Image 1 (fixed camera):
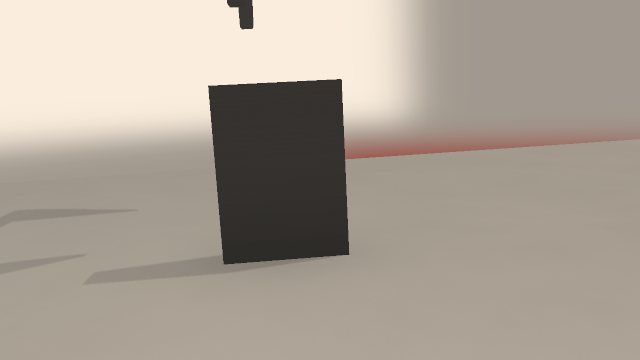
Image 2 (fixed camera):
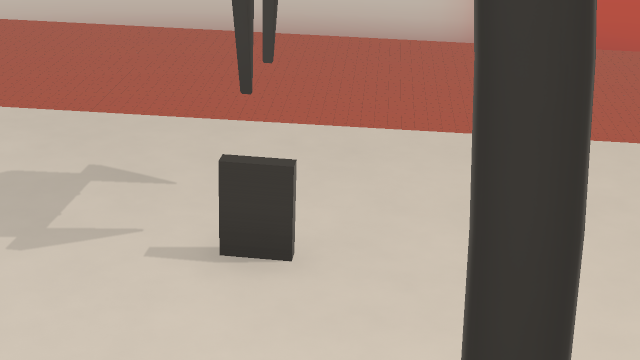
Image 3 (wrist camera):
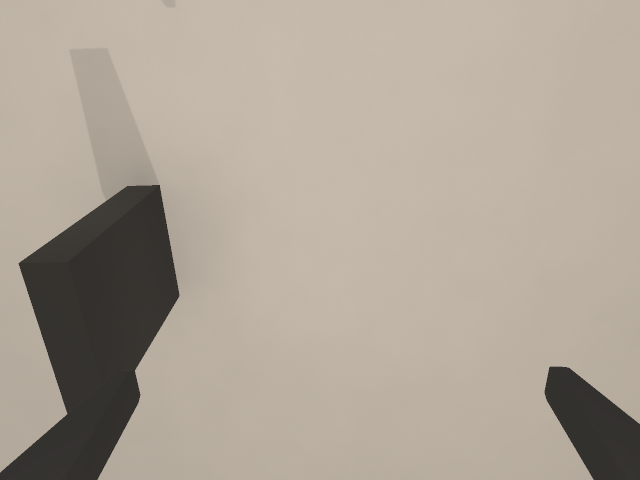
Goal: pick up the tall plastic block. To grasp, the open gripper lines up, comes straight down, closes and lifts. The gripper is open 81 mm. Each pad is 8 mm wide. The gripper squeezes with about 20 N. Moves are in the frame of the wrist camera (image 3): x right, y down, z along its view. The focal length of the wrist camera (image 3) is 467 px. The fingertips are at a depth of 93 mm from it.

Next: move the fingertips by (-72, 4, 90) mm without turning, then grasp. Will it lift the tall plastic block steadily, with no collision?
Yes

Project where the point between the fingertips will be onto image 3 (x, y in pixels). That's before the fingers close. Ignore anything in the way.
(146, 321)

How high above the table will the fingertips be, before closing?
27 mm
